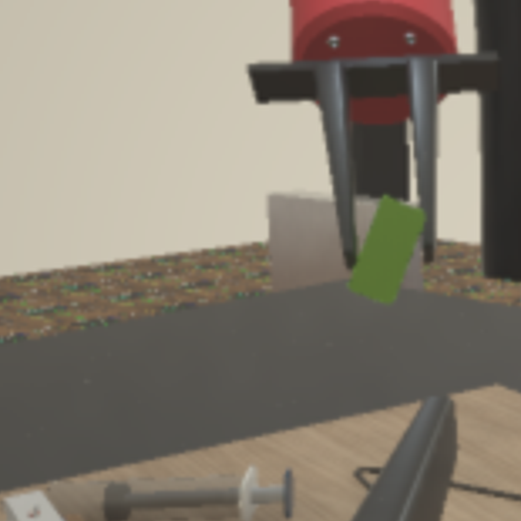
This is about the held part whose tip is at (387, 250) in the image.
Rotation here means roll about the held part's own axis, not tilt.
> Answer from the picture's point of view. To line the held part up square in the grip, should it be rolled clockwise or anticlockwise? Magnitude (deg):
25.8° anticlockwise
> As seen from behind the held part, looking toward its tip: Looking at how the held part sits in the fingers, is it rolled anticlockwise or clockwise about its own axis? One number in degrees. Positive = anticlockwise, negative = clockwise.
25.8
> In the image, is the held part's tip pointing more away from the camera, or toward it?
toward
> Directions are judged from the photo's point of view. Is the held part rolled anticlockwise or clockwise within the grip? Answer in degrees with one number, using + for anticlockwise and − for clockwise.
-25.8
